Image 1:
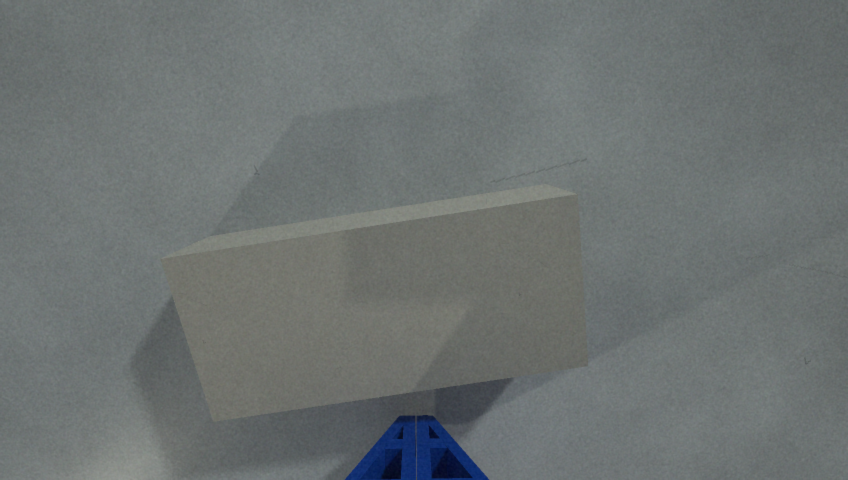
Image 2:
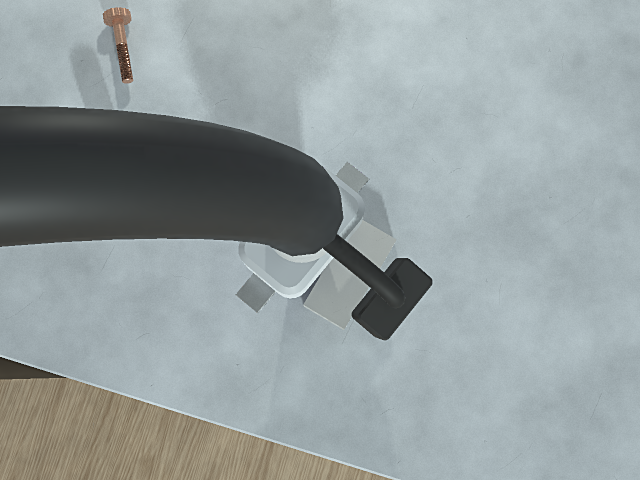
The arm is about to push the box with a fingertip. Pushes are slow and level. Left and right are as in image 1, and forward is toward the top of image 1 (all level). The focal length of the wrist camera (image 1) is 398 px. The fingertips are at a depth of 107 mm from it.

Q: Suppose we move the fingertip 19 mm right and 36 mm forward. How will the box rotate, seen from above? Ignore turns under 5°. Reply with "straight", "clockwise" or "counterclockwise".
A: counterclockwise

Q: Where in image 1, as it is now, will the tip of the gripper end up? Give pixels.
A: (491, 320)

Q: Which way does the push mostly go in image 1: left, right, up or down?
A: up

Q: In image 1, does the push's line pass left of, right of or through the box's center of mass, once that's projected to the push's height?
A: Right of it
